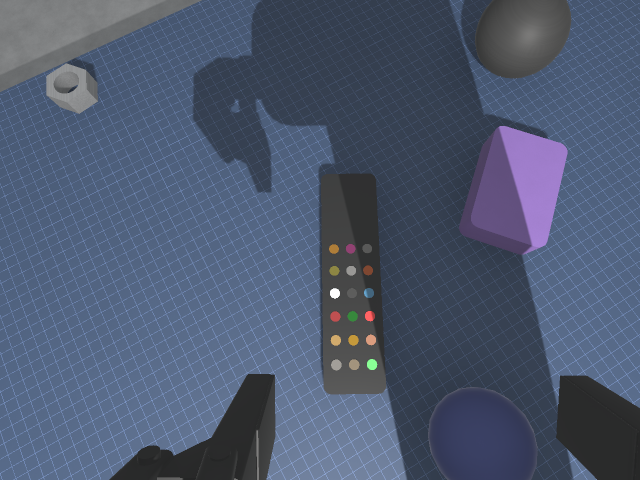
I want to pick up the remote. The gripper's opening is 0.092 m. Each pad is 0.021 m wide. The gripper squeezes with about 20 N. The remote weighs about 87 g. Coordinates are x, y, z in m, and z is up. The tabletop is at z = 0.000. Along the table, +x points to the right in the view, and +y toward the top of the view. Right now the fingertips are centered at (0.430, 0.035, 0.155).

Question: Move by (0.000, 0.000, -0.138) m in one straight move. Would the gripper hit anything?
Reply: Yes.

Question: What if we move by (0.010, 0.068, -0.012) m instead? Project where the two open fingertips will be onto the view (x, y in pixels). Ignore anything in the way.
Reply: (307, 217) and (539, 217)

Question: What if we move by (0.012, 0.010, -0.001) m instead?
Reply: (311, 374) and (588, 375)

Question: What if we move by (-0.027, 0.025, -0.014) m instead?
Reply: (209, 327) and (452, 328)
